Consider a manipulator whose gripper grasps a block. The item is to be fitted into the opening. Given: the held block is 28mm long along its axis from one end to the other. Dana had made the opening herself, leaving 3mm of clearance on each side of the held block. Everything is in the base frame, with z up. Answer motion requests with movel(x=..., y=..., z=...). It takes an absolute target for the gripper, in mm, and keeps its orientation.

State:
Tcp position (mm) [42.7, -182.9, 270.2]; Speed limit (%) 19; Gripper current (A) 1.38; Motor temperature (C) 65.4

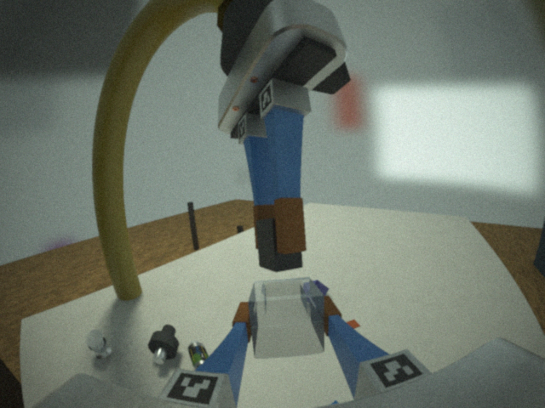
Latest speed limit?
19%
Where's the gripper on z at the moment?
270.2
